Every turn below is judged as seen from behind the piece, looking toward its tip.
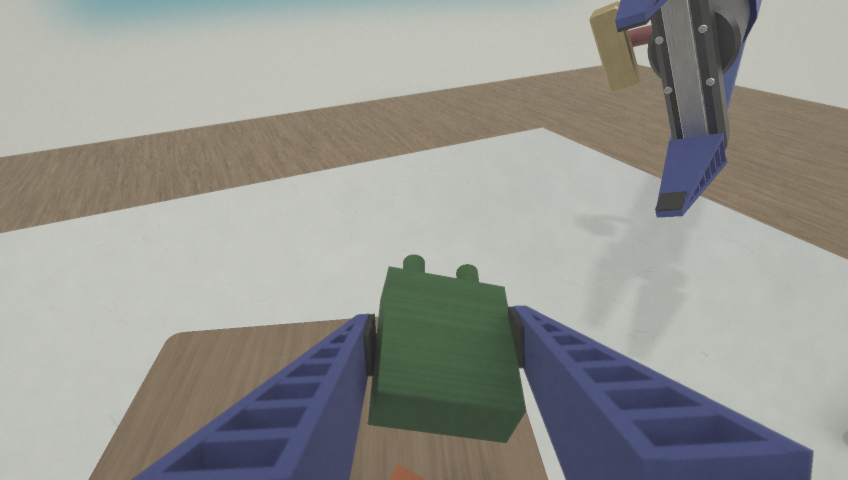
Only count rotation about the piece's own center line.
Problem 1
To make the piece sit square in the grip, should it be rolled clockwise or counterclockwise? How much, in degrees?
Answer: Counterclockwise, 16°
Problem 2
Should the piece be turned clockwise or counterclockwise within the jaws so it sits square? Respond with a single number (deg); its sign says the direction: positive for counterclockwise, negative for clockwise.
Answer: 16
